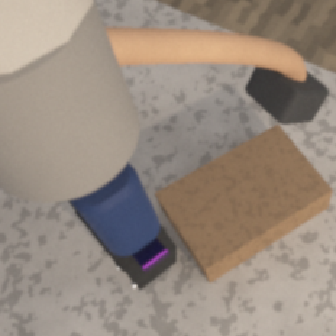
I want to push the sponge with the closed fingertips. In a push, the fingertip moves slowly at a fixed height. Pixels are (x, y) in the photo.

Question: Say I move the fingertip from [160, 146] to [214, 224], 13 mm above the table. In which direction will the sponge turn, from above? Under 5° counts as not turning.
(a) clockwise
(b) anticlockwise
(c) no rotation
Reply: b

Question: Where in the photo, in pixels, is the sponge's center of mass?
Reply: [245, 200]
